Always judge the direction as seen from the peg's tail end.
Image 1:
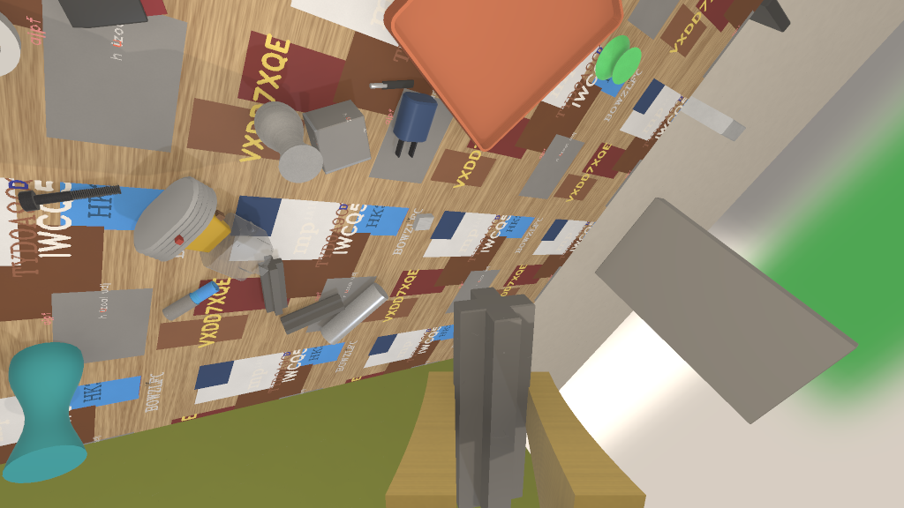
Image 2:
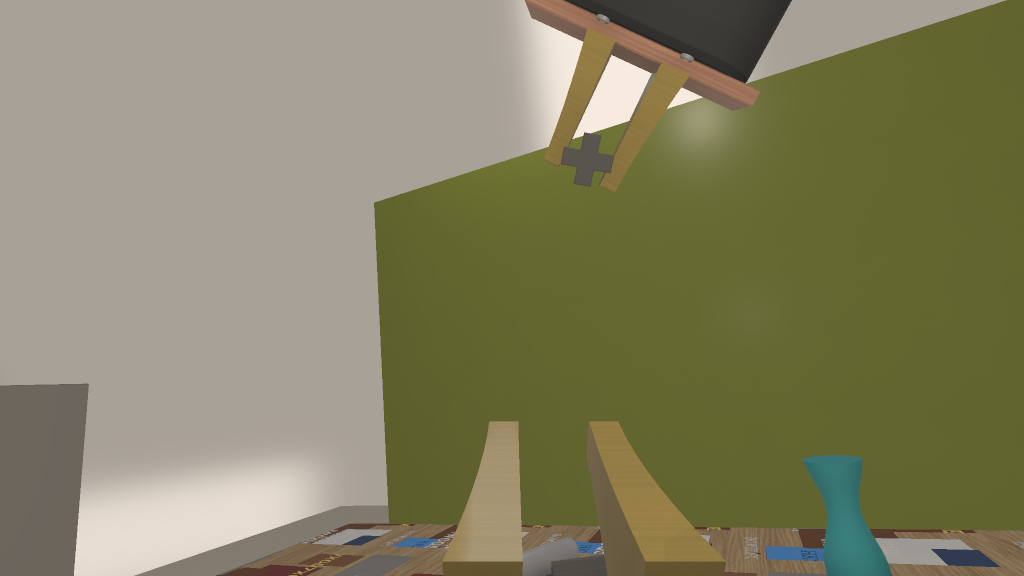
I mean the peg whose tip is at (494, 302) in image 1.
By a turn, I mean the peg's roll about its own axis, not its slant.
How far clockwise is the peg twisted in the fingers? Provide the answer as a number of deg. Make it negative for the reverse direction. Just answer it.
14

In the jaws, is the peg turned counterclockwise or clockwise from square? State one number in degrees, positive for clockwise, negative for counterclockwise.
14

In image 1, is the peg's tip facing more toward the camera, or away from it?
Toward
